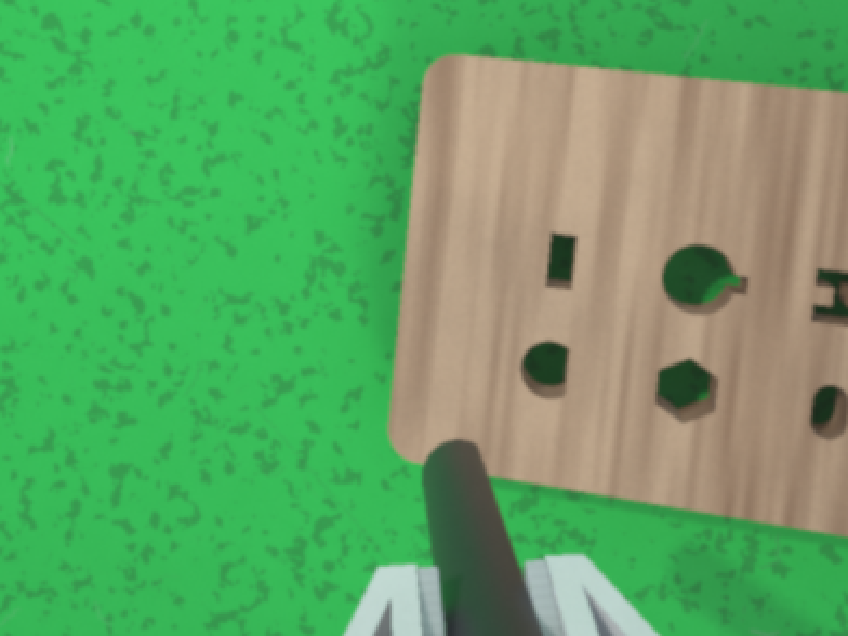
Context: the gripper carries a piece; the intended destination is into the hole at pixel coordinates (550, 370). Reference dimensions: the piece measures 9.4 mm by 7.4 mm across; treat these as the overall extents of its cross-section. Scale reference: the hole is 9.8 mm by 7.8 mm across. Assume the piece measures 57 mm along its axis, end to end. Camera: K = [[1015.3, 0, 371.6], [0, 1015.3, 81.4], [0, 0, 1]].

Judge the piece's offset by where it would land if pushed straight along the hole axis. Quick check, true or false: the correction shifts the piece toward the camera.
True
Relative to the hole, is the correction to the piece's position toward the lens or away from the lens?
Toward the lens
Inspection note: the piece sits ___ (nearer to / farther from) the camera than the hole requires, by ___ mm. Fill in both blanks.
Farther from, 3.0 mm
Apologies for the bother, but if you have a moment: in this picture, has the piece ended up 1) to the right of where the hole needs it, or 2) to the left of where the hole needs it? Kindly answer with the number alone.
2
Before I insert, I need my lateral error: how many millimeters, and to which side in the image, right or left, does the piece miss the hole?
10.9 mm, left
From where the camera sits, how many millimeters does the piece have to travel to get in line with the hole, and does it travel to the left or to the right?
10.9 mm, to the right
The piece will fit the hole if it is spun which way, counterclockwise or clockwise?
clockwise
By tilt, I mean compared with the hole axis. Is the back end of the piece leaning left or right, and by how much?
Right, 9°
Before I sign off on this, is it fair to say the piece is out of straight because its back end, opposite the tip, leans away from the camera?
No
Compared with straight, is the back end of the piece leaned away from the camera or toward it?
Toward the camera
